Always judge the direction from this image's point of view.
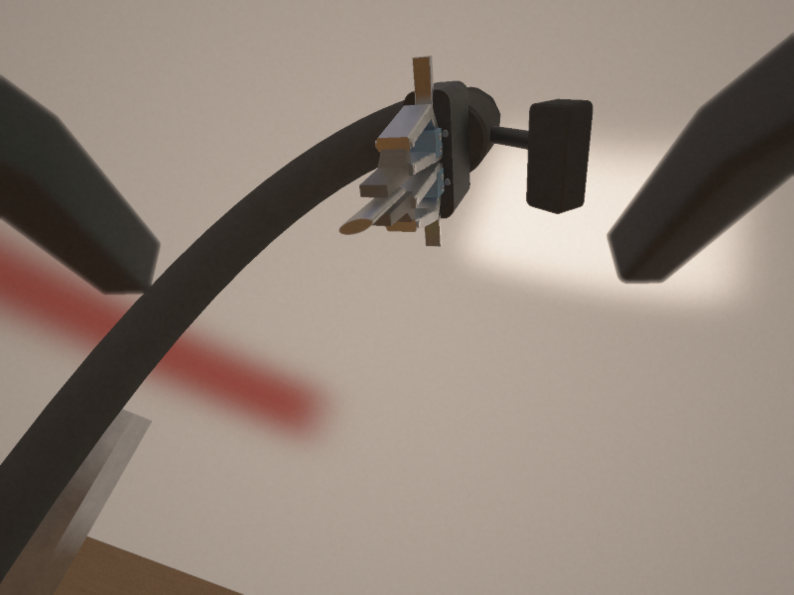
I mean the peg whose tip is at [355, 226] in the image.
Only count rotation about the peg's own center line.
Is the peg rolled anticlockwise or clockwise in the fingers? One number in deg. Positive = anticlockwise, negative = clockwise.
+18

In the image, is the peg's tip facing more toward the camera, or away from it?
Toward

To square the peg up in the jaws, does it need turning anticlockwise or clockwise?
Clockwise
